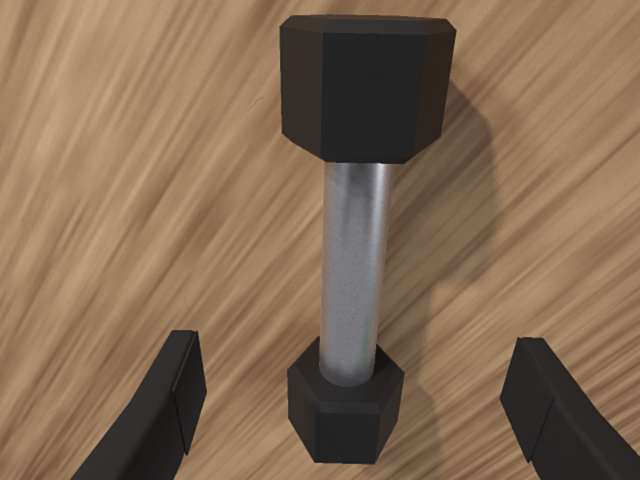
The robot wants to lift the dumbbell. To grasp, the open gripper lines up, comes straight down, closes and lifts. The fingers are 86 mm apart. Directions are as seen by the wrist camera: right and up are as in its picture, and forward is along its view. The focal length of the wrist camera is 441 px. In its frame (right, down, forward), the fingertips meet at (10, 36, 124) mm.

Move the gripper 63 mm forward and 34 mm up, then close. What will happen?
It's held firmly, and lifts cleanly.
